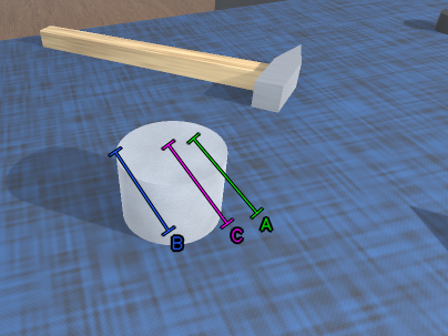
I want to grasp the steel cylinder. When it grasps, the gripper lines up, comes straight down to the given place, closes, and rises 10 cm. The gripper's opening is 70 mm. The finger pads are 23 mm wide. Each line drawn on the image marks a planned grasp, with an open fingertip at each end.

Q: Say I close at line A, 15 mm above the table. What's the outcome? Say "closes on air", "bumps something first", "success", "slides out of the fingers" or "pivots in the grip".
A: slides out of the fingers
